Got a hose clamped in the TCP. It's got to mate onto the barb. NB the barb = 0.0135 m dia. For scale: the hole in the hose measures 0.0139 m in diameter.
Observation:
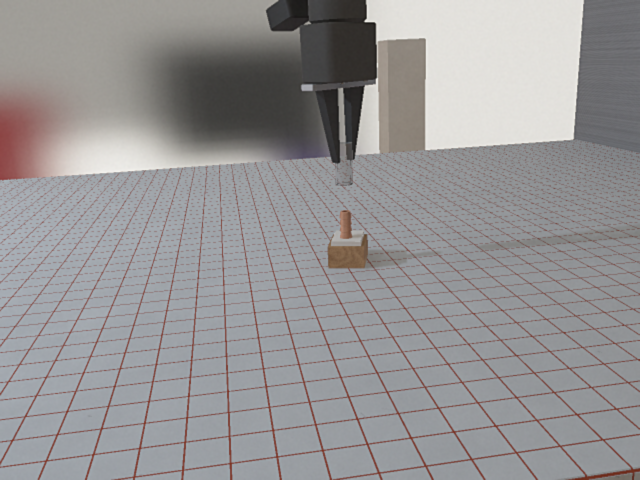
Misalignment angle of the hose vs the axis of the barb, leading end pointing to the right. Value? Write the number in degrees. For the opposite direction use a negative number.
0

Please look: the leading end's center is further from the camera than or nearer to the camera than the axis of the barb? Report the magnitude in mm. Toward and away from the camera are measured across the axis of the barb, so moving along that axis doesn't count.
Can't tell exactly from this view: somewhere between 10.0 mm nearer and 8.0 mm further. I'd look again from closer, or from another side.

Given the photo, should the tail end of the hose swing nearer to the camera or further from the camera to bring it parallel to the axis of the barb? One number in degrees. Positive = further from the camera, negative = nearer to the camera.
0
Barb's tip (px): (345, 211)
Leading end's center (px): (344, 184)
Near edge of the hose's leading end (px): (344, 185)
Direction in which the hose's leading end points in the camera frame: [0.04, 0.96, 0.28]
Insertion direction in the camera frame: [0.05, 0.96, 0.29]
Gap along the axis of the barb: 29.0 mm
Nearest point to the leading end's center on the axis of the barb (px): (344, 184)
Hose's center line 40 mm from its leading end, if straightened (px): (343, 145)
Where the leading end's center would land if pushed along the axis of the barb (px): (345, 211)
